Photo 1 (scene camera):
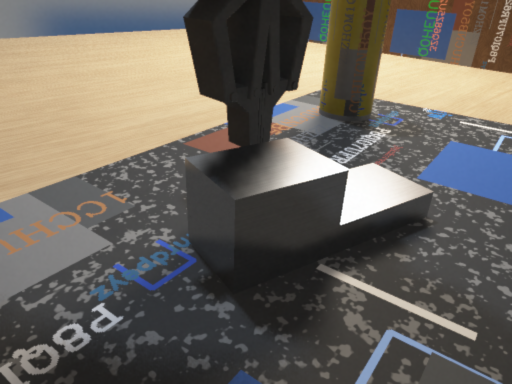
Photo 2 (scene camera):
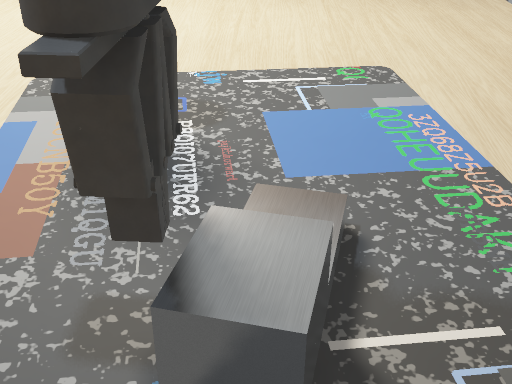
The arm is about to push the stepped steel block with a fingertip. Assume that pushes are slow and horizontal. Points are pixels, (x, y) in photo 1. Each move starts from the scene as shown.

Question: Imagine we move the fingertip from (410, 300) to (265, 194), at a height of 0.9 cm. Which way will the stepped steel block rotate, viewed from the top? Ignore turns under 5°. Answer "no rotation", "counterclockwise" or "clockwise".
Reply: counterclockwise

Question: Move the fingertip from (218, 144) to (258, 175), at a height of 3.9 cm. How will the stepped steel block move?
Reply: It slides, and turns counterclockwise by about 20° (seen from above).

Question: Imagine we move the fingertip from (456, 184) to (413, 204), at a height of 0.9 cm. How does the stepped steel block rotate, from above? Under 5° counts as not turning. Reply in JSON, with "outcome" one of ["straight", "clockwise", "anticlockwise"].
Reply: {"outcome": "straight"}
